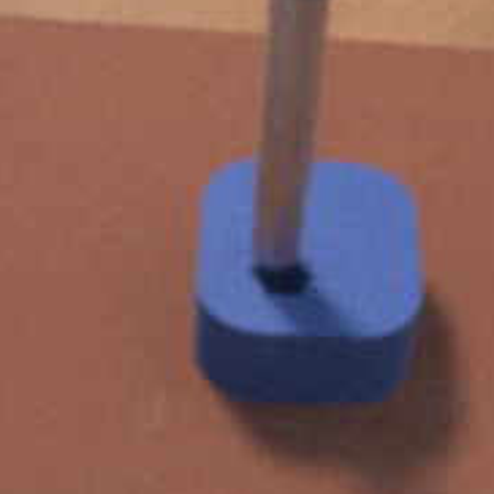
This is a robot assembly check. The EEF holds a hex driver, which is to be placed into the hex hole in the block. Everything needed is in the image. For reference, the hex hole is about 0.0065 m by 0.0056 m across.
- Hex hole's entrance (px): [283, 273]
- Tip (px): [276, 254]
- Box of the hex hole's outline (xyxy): [255, 253, 311, 292]
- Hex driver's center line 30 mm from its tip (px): [297, 19]
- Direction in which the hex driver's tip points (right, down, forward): [-0.11, 0.77, 0.62]
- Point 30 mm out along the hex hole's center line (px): [305, 52]
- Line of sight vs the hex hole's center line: 44°
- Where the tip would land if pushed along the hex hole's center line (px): [274, 271]

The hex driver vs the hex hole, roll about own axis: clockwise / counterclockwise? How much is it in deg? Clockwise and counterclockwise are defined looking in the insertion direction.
Counterclockwise, 20°

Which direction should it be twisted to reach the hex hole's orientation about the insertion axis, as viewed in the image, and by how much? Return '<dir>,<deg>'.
clockwise,20

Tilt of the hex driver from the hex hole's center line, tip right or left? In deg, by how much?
0°

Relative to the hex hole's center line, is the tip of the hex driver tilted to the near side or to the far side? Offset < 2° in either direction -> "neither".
Near side
